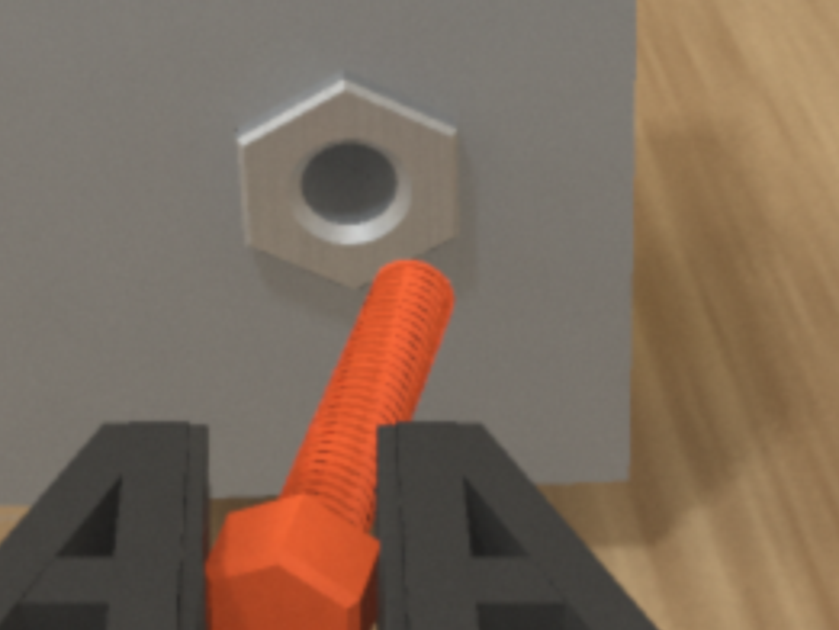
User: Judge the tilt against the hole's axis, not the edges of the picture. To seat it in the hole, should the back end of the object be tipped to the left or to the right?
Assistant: right
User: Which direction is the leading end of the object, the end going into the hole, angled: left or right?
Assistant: right
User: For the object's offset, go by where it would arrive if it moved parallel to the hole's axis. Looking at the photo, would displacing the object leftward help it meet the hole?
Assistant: Yes
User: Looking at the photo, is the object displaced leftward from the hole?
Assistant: No
